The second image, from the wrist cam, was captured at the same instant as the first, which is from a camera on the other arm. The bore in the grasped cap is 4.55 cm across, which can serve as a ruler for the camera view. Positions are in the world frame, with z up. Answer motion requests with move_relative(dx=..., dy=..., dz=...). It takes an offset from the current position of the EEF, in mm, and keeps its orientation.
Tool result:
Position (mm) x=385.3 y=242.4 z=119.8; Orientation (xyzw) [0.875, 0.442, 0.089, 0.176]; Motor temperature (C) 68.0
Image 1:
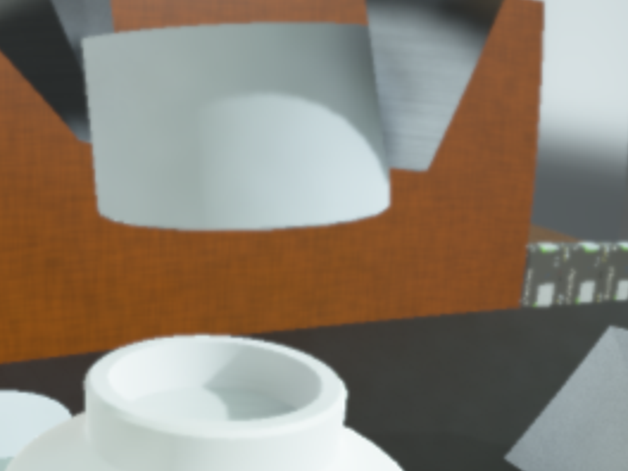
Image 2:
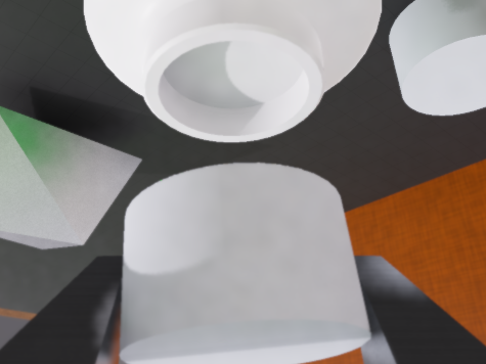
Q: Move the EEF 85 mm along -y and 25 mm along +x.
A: move_relative(dx=25.0, dy=-85.0, dz=0.0)
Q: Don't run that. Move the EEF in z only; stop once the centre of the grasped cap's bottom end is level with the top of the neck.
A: move_relative(dx=0.0, dy=0.0, dz=-28.6)
